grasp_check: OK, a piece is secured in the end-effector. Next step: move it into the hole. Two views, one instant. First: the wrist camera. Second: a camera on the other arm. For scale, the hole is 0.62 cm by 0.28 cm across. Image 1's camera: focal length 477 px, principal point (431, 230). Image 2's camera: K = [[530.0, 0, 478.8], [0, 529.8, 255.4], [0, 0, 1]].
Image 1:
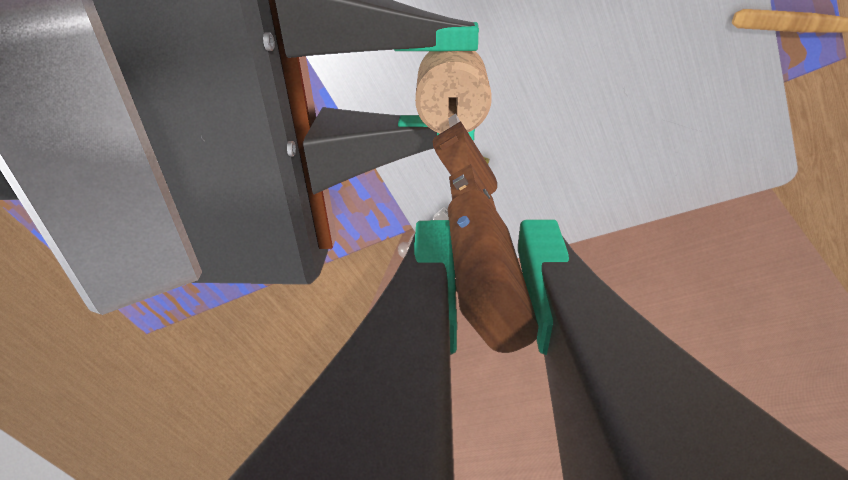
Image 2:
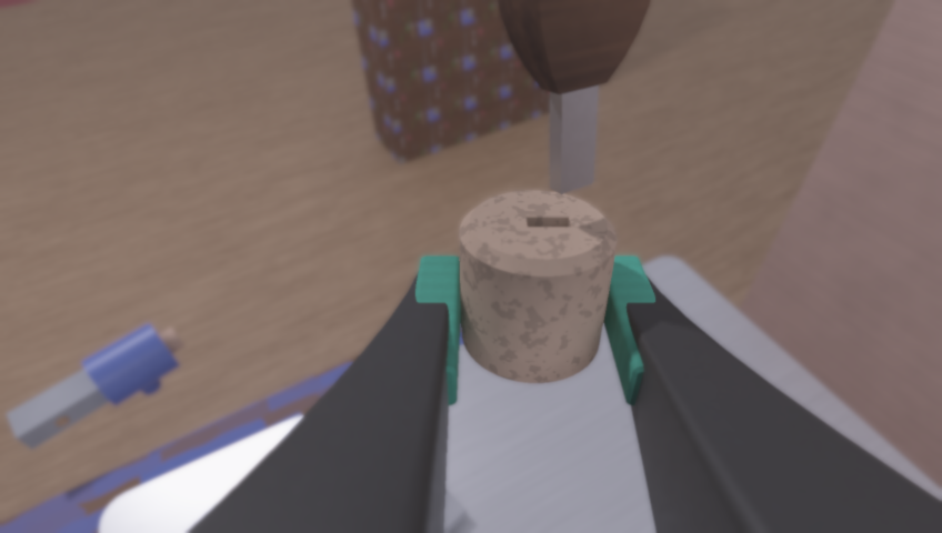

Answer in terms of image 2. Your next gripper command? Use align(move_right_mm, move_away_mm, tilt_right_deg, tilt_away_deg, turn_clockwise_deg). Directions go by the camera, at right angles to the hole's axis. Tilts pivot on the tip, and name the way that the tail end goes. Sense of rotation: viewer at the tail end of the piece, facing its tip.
align(-2.7, -1.6, 4, -2, 31)
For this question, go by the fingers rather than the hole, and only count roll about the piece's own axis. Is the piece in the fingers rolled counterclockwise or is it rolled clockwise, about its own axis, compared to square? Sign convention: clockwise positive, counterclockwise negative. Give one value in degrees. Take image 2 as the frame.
-32
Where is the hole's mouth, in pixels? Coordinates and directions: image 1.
(453, 107)
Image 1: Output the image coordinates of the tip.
(457, 123)
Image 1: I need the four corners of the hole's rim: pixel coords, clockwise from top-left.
(448, 97), (457, 97), (457, 117), (448, 117)
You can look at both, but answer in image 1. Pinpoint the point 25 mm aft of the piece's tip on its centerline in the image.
(464, 158)
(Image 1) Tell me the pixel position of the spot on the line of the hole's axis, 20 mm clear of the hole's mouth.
(454, 136)
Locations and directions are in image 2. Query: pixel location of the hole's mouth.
(548, 221)
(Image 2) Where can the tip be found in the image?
(571, 186)
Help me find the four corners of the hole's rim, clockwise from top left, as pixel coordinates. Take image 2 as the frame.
(526, 216), (568, 216), (571, 226), (528, 226)
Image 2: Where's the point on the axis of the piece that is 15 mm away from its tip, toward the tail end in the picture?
(574, 77)
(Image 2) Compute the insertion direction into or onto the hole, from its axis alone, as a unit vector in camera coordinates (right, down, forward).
[0.00, 0.83, 0.56]
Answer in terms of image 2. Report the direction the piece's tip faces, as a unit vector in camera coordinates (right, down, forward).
[0.07, 0.85, 0.52]
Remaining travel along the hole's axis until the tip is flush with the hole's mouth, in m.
0.0050 m
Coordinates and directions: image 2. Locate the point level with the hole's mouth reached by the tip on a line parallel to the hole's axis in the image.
(568, 217)
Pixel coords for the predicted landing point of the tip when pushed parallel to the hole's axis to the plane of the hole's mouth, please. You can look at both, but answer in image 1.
(456, 116)
